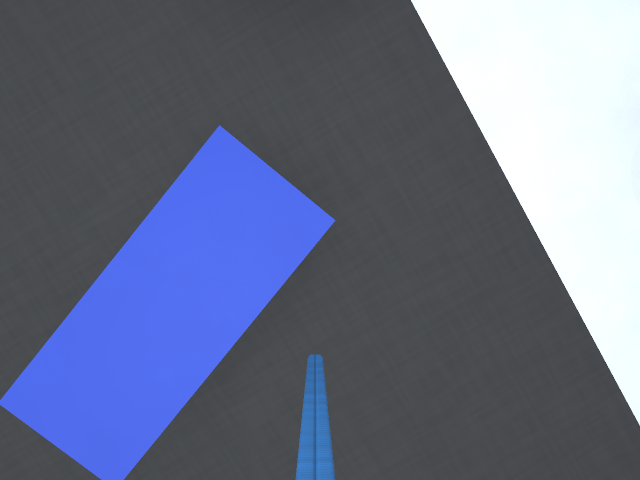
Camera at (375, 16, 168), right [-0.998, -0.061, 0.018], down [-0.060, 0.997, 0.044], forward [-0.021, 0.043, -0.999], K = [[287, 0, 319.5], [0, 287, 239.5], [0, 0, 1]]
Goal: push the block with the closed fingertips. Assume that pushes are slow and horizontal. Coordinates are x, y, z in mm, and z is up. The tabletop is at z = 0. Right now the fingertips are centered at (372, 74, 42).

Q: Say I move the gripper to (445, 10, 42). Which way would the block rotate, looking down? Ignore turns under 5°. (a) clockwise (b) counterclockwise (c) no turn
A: b

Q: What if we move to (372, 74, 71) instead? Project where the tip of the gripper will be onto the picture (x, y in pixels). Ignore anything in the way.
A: (315, 396)

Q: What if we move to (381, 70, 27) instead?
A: (296, 334)
